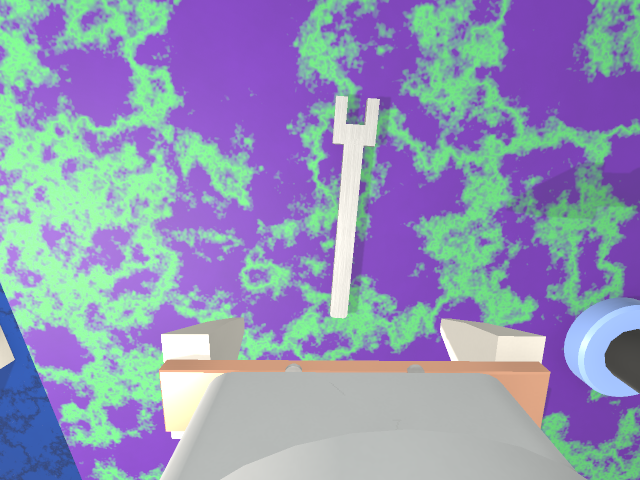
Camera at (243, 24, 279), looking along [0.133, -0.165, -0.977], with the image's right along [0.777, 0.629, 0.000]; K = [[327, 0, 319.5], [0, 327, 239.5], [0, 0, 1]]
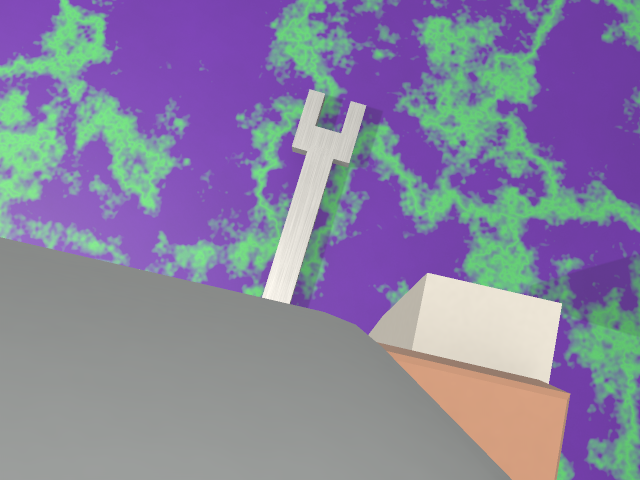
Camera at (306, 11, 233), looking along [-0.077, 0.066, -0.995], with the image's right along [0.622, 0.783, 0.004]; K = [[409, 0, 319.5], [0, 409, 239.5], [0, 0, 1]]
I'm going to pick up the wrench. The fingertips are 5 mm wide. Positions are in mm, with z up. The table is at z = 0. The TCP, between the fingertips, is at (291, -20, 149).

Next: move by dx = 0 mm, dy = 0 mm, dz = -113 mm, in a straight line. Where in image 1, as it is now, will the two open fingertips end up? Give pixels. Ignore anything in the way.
(277, 255) and (387, 256)

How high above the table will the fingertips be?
36 mm

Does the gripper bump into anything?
No

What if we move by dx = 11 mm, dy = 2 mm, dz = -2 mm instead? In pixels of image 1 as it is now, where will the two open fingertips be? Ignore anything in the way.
(267, 332) and (459, 333)

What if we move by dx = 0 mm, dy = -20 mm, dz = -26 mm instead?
(232, 328) and (394, 329)
